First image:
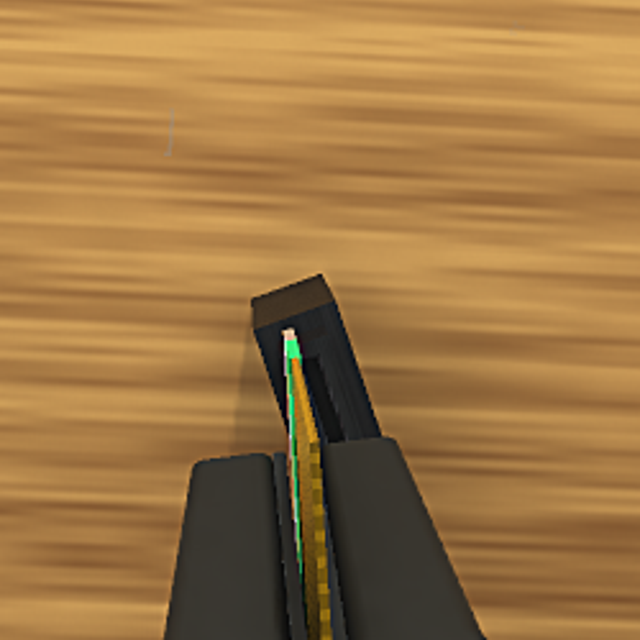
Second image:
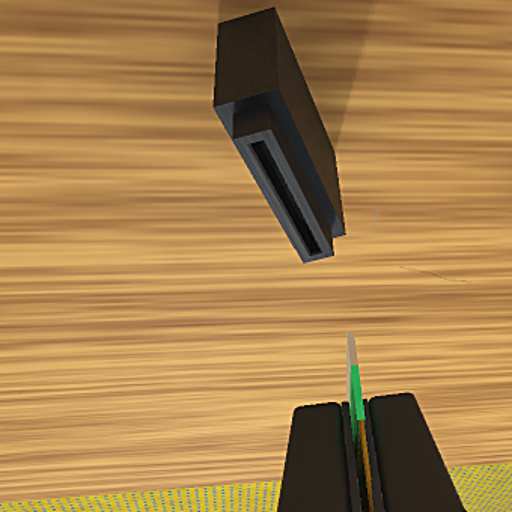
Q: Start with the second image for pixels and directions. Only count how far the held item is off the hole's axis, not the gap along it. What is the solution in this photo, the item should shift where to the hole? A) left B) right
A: A

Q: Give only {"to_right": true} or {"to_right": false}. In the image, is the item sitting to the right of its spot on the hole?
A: {"to_right": true}

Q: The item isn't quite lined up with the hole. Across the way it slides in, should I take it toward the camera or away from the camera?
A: toward

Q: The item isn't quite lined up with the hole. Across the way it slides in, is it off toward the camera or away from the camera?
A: away

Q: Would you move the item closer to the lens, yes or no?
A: Yes

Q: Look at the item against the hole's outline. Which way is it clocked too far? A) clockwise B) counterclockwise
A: A

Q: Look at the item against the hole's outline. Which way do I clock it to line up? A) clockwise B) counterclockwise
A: B
